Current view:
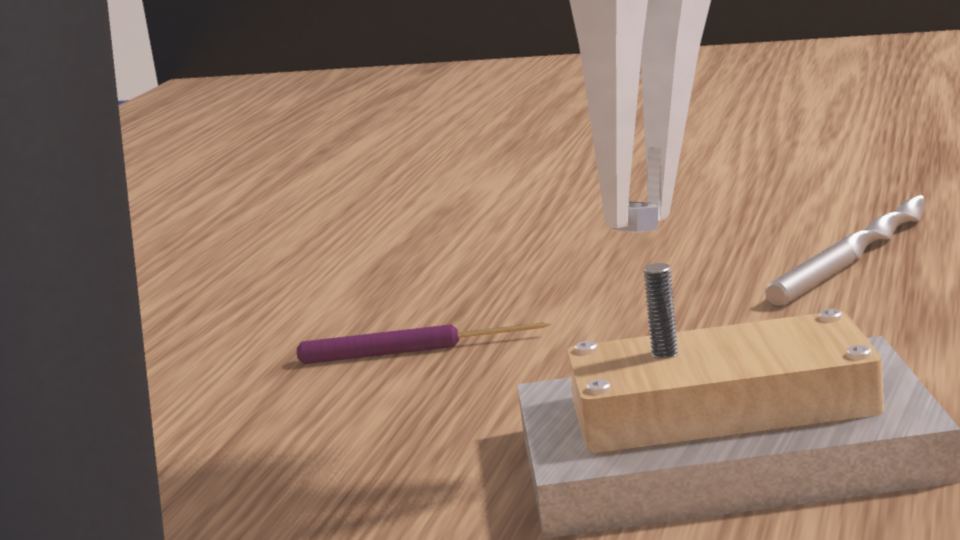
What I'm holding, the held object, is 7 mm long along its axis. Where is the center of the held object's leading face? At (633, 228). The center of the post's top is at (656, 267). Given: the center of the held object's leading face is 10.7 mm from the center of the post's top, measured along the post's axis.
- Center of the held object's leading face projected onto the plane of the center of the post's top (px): (636, 263)

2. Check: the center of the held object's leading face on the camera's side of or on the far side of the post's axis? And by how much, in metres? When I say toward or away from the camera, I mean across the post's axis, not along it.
0.005 m to the far side

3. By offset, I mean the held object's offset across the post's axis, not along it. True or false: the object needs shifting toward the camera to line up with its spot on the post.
True
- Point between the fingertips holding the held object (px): (637, 222)

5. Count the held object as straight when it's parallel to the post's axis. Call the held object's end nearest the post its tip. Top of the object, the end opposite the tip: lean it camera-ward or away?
Camera-ward

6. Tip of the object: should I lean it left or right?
Right.
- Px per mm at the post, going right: 3.5
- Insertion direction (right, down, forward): [0.12, 0.94, 0.31]
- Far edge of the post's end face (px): (656, 262)
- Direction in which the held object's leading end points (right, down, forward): [0.00, 0.98, 0.19]
